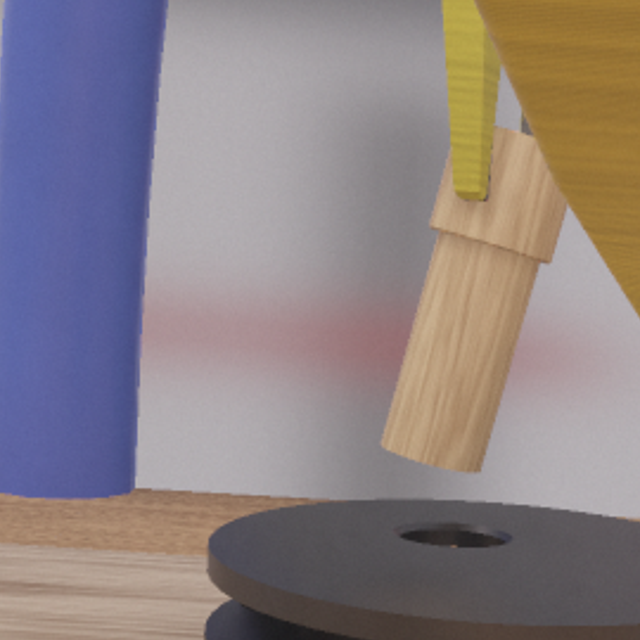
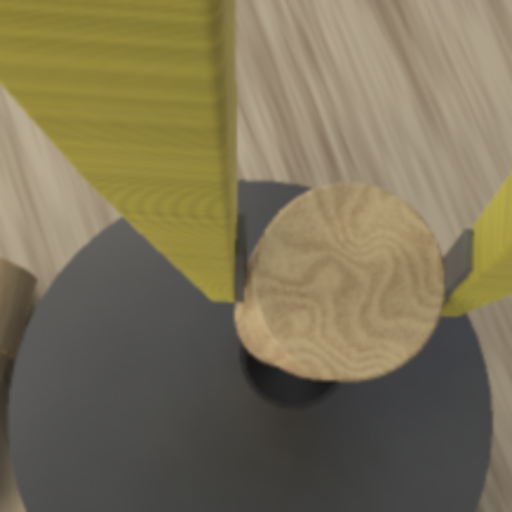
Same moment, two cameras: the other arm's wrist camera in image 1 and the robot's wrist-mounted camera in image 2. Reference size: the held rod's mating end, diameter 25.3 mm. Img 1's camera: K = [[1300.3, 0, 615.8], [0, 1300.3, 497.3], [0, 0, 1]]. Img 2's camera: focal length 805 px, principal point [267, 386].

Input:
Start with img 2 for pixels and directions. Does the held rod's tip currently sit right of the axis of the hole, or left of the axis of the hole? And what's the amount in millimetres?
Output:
left, 3 mm

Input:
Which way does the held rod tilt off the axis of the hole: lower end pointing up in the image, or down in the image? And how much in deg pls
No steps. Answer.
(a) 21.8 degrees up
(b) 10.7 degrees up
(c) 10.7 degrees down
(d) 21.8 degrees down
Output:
b

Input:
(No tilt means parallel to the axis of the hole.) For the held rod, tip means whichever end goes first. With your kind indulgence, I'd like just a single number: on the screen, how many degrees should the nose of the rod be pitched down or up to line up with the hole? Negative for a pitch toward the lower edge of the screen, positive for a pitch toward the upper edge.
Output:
-10.7°

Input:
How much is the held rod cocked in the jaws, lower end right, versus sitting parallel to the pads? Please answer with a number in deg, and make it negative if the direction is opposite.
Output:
-4.9

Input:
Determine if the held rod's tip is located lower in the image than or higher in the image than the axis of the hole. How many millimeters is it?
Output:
higher, 6 mm

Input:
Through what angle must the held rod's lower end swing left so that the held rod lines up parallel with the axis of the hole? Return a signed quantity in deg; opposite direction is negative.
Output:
-4.3
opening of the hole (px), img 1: [453, 534]
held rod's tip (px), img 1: [430, 457]
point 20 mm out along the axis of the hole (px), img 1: [458, 455]
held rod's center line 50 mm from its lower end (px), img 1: [486, 259]
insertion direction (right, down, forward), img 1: [-0.09, 0.98, 0.16]
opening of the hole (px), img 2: [294, 354]
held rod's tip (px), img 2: [285, 315]
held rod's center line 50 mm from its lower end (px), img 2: [318, 298]
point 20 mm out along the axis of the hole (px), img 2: [299, 338]
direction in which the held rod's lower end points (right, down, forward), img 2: [-0.11, -0.02, 0.99]
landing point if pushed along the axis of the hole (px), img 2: [281, 333]
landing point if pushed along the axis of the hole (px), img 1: [425, 533]

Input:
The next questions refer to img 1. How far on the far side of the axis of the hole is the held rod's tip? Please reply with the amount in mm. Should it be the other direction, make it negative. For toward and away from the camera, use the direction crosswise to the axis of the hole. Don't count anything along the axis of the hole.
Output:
-1

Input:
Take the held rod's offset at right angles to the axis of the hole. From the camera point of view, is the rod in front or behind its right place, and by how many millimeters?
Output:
In front, 1 mm
